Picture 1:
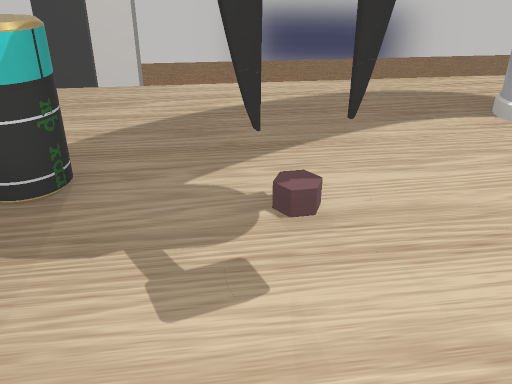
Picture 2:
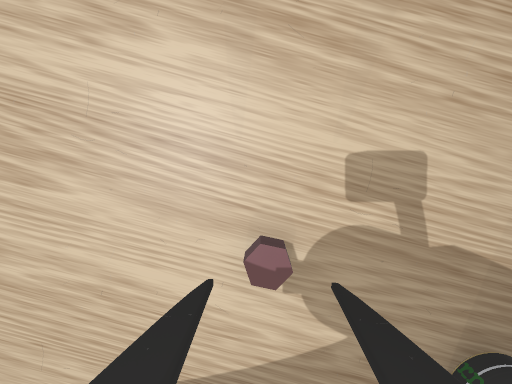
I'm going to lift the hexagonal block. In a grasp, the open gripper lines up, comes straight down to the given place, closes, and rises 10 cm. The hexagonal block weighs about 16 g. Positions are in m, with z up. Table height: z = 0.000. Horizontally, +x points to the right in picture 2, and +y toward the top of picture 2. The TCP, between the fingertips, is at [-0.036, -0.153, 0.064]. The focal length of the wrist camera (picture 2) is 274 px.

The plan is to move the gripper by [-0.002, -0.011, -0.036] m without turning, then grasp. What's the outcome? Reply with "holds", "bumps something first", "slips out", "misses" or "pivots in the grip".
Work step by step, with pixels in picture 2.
Open fingertips: [220, 272] and [314, 275]
Their height above the table: 0.028 m
Way in: clear.
Between the pads: nothing. They close 0.007 m short of it.
Answer: misses

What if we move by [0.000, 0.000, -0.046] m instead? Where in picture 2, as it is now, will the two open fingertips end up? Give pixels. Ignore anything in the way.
[225, 253] and [315, 255]

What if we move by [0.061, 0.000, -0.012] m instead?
[321, 273] and [432, 276]

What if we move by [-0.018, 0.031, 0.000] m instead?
[178, 226] and [298, 229]

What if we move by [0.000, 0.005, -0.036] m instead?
[222, 251] and [318, 253]

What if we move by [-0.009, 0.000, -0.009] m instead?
[200, 275] and [310, 278]

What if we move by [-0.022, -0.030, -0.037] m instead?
[192, 298] and [284, 300]

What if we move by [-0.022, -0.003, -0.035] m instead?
[190, 263] and [284, 266]

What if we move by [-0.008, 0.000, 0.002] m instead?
[197, 284] and [316, 287]
